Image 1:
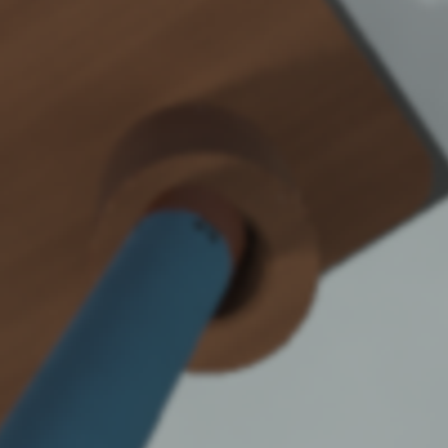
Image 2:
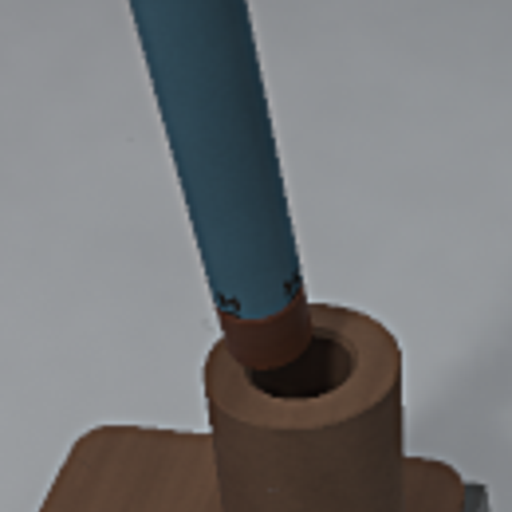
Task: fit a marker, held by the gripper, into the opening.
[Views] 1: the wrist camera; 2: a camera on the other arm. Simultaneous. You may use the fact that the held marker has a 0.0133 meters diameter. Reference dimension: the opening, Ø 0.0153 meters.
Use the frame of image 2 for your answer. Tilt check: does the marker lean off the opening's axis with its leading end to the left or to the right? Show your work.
Leading end at (269, 338)
50 mm back along its center line: (207, 81)
If it were straight, that would be at (238, 26)
The difference has a component of 34.5 px to the left
At about 8.07 px/mm, that's 34.5 / 8.07 = 4.3 mm
Its tail end leans asin(4.3 / 50) = 5° that way, so its leading end points to the right
Answer: right
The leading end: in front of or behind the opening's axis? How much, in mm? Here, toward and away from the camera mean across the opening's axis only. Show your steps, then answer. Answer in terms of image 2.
Image 2: leading end at (269, 338), opening at (300, 362)
Image 1: leading end at (194, 230), opening at (205, 264)
Let g be the gap along the axis, d the offset away from image 2's camera, and s the offset to the right in image 2
s ≈ -4.3 mm
In image 2 it looks 4.0 mm out along the axis: 0.78 g + 0.63 d + 0.01 s = 4.0
In image 1 it looks -4.5 mm out along the axis: 0.21 g - 0.67 d + 0.71 s = -4.5
Solving: g = 2.7 mm, d = 3.0 mm
Answer: 3.0 mm behind
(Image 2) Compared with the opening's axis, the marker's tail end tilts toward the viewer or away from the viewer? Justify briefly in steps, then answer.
If it were straight, the marker would be seen about 52° from end-on
It's seen about 40° from end-on
Its tail end leans 52 - 40 = 12° toward the viewer, so its leading end points away from the viewer
Answer: toward
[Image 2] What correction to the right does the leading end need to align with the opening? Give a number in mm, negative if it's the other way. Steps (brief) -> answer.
Leading end at (269, 338), opening at (300, 362)
Gap along the axis ≈ 2.8 mm
Pushed straight in, it lands at (271, 353)
Its miss has a component of 28.7 px to the left
Scale that way ≈ 6.71 px/mm
Offset = 28.7 / 6.71 = 4.3 mm
Answer: 4.3
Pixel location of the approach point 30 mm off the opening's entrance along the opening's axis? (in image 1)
(213, 319)
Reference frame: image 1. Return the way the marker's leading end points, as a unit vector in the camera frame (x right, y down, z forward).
[0.29, -0.17, 0.94]
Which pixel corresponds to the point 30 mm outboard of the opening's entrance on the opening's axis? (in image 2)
(286, 189)
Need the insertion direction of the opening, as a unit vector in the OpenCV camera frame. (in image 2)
[0.18, 0.68, 0.71]
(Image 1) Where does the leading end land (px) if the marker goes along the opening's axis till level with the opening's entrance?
(193, 226)
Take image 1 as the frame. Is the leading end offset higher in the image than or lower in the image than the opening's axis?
higher
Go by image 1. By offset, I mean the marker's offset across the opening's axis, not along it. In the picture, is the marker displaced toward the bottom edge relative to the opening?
No
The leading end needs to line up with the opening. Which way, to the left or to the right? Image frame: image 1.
right
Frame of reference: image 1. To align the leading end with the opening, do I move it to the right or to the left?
right
